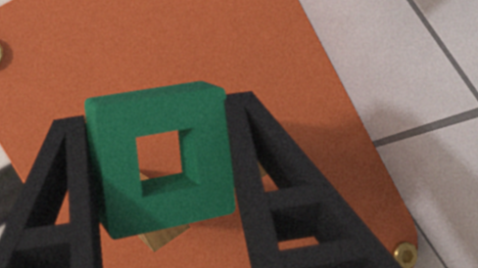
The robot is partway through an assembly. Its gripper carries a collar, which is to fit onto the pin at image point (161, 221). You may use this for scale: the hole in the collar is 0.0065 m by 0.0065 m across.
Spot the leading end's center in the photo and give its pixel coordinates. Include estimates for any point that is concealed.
(152, 150)
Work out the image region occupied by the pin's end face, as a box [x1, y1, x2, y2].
[132, 191, 190, 252]
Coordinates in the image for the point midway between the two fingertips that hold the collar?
(156, 122)
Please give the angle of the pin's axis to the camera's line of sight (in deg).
20°
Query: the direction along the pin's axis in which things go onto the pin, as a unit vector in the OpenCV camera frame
[-0.31, -0.01, 0.95]
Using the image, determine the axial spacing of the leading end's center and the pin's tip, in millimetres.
15.6 mm
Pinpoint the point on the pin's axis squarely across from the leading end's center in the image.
(196, 250)
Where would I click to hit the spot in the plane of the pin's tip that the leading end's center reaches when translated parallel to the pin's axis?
(123, 136)
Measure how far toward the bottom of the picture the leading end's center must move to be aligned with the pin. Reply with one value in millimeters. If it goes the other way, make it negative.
+12.0
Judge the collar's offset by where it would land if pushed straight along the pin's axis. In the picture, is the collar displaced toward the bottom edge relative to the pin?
No
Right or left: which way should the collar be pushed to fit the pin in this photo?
It should be pushed to the right.
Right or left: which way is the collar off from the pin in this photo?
It's off to the left.
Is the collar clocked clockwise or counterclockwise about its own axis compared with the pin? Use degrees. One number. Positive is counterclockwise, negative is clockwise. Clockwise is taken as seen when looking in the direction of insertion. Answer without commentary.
-23
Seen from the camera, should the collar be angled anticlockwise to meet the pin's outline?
Yes
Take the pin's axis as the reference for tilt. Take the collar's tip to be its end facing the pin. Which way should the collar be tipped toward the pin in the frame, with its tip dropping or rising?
dropping
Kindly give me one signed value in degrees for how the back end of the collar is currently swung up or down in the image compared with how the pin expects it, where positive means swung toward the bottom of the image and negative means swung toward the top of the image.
+6°
